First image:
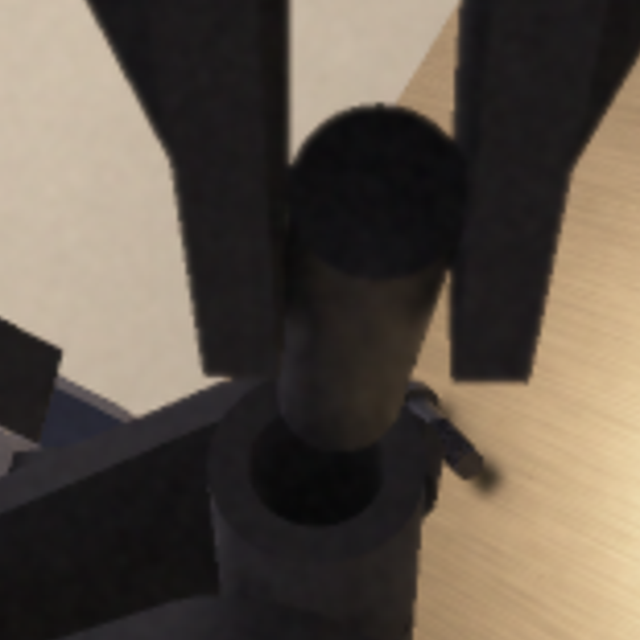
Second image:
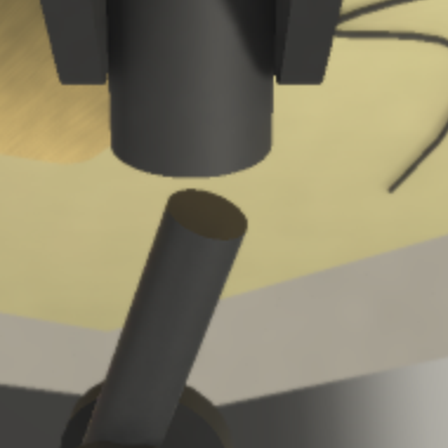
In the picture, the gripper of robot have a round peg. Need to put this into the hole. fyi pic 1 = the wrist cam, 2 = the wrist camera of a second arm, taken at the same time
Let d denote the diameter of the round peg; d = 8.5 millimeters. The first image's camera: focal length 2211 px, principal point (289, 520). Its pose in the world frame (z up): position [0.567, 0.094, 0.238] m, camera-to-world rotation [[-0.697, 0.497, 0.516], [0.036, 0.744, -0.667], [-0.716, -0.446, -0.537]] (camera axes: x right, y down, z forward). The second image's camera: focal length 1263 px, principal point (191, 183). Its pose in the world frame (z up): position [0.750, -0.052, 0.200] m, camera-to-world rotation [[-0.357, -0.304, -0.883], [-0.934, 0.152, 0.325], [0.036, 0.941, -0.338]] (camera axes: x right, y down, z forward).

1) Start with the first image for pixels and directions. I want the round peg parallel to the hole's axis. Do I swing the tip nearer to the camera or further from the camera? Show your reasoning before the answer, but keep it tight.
If it were straight, the round peg would be seen about 29° from end-on
It's seen about 11° from end-on
Its rear end leans 29 - 11 = 18° nearer to the camera, so its tip points further from the camera
Answer: Nearer

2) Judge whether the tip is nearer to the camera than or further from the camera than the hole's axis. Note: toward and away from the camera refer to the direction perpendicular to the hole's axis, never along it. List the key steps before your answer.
The first image: tip at (339, 390), hole at (316, 465)
The second image: tip at (207, 213), hole at (191, 142)
Let g be the gap along the axis, d the offset away from the first image's camera, and s the offset to the right in the first image
s ≈ 1.6 mm
In the first image it looks 5.0 mm out along the axis: 0.45 g + 0.89 d - 0.01 s = 5.0
In the second image it looks 7.1 mm out along the axis: 0.91 g + 0.08 d - 0.41 s = 7.1
Solving: g = 8.4 mm, d = 1.4 mm
Answer: Further

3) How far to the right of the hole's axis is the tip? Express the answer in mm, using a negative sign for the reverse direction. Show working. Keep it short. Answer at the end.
Tip at (339, 390), hole at (316, 465)
Gap along the axis ≈ 8.5 mm
Pushed straight in, it lands at (339, 447)
Its miss has a component of 23.1 px to the right
Scale that way ≈ 14.14 px/mm
Offset = 23.1 / 14.14 = 1.6 mm
Answer: 1.6

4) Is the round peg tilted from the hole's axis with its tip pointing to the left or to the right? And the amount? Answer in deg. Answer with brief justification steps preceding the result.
Tip at (339, 390)
30 mm back along its center line: (361, 283)
If it were straight, that would be at (340, 129)
The difference has a component of 18.9 px to the right
At about 18.33 px/mm, that's 18.9 / 18.33 = 1.0 mm
Its rear end leans asin(1.0 / 30) = 2° that way, so its tip points to the left
Answer: 2° left
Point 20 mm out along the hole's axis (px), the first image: (314, 320)
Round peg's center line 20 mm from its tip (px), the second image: (152, 361)
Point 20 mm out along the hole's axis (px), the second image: (191, 318)
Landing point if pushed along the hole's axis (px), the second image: (208, 136)

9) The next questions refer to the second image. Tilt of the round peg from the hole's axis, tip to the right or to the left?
Right
